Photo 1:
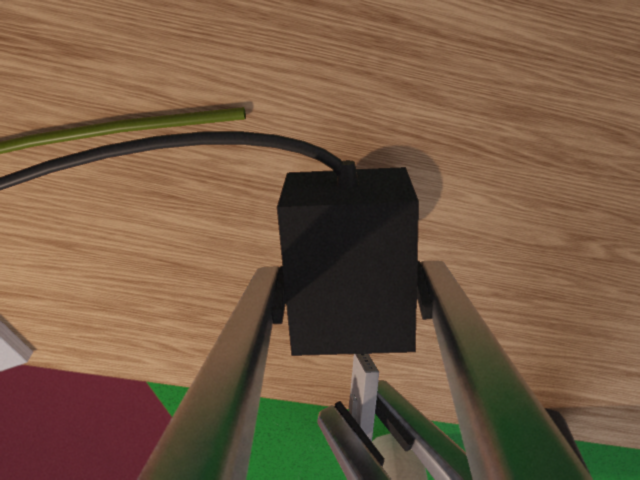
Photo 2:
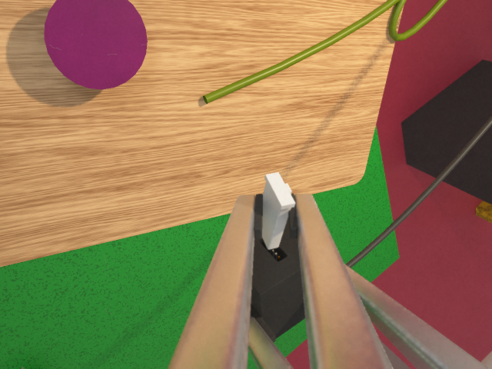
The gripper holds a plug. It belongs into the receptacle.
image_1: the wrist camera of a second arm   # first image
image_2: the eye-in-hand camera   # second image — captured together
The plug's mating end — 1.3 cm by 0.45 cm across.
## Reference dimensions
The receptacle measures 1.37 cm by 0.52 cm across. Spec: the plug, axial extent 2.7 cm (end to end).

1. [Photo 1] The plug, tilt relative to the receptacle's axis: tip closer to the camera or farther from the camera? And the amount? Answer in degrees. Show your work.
Tip at (366, 360)
20 mm back along its center line: (360, 417)
If it were straight, that would be at (367, 410)
The difference has a component of 7.3 px closer to the camera
At about 2.25 px/mm, that's 7.3 / 2.25 = 3.2 mm
Its tail end leans asin(3.2 / 20) = 9° that way, so its tip points farther from the camera
Answer: 9° farther

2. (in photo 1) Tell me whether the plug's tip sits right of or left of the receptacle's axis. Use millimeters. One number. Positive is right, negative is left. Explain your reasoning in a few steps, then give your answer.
Tip at (366, 360), receptacle at (352, 324)
Gap along the axis ≈ 12.6 mm
Pushed straight in, it lands at (365, 326)
Its miss has a component of 12.5 px right
Scale that way ≈ 3.35 px/mm
Offset = 12.5 / 3.35 = 3.7 mm
Answer: +3.7

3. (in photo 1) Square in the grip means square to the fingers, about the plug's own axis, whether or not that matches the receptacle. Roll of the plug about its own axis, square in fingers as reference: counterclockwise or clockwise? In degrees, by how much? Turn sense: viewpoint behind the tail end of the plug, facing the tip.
22° counterclockwise

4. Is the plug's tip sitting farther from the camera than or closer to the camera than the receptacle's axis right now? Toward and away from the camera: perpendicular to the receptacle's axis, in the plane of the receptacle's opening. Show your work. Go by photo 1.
Photo 1: tip at (366, 360), receptacle at (352, 324)
Photo 2: tip at (266, 235), receptacle at (273, 248)
Let g be the gap along the axis, d the offset away from photo 1's camera, and s the offset to the right in photo 1
s ≈ 3.7 mm
In photo 1 it looks 11.3 mm out along the axis: 0.83 g - 0.56 d + 0.01 s = 11.3
In photo 2 it looks 5.0 mm out along the axis: 0.61 g + 0.64 d - 0.47 s = 5.0
Solving: g = 12.6 mm, d = -1.5 mm
Answer: closer

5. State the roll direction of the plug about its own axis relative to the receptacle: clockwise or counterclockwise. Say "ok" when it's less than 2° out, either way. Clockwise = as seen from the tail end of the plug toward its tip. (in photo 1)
clockwise

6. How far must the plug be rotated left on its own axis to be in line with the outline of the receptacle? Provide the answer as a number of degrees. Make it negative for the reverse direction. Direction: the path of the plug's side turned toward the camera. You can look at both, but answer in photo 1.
+13

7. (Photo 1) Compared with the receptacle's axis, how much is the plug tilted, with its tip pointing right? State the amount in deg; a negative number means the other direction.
+7
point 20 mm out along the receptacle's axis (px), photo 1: (354, 377)
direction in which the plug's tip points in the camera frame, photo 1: [0.07, -0.96, -0.27]
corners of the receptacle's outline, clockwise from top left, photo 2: (258, 240), (268, 234), (288, 256), (277, 262)
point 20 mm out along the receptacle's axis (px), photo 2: (272, 216)
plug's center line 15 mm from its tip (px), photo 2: (273, 211)
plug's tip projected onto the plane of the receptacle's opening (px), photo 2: (267, 254)

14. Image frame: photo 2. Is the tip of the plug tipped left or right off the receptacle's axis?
left

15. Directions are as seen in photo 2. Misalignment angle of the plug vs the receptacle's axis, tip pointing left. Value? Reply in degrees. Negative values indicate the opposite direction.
+11
